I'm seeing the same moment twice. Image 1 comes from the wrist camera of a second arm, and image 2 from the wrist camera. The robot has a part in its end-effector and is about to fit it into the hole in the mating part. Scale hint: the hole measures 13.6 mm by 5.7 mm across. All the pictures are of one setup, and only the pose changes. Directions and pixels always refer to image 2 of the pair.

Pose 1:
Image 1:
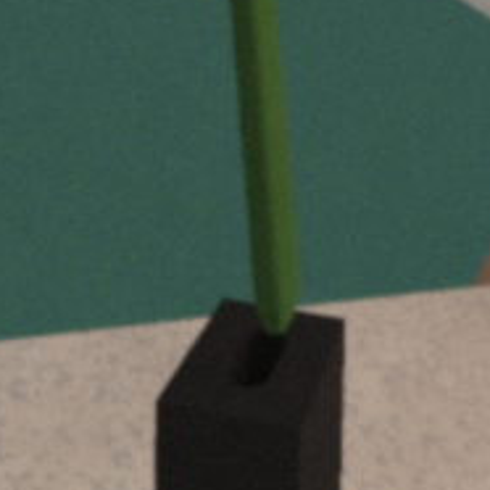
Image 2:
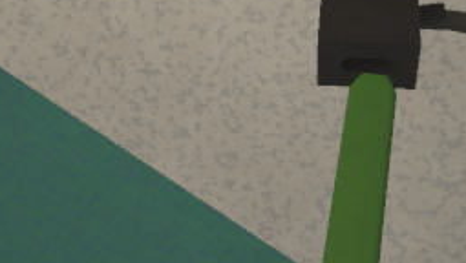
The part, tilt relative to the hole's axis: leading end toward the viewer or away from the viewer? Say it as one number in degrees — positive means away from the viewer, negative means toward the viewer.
-8

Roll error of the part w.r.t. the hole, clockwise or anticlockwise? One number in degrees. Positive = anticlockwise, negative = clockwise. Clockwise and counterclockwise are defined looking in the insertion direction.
1

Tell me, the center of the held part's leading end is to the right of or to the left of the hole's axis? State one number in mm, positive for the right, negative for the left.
2

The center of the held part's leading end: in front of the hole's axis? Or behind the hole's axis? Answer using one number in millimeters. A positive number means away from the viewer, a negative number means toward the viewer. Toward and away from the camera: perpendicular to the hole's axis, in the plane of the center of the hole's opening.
-3

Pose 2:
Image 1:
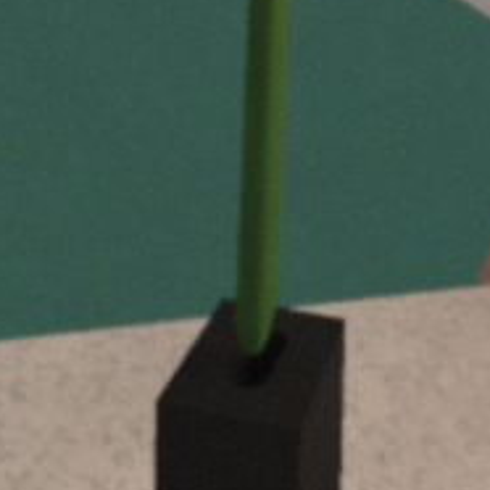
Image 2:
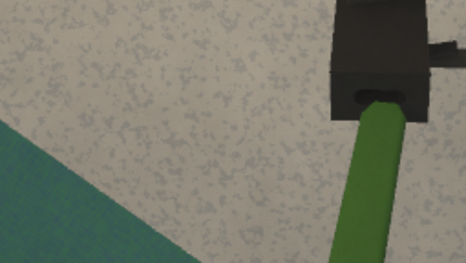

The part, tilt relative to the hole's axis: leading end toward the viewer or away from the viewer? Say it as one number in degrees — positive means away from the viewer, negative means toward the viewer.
-1

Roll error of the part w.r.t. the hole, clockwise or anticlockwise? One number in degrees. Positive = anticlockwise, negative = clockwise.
3

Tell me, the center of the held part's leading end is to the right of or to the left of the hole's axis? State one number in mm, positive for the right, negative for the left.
2

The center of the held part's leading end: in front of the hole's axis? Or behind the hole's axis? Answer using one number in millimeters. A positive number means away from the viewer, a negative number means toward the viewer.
0

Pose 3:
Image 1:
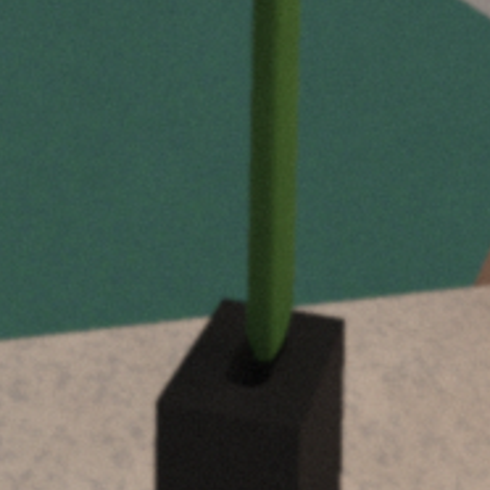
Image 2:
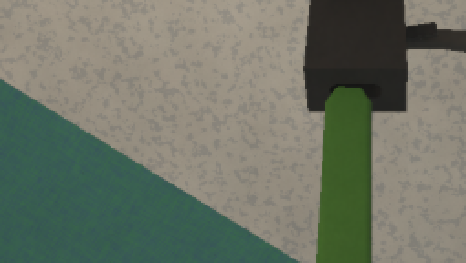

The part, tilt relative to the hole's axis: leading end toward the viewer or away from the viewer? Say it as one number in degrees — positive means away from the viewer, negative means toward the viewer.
0

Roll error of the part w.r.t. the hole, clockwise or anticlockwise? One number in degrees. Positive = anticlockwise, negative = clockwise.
-3

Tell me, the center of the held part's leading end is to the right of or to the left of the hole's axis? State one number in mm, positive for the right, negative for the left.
-2

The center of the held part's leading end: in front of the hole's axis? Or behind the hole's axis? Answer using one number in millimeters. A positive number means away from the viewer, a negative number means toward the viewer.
-1
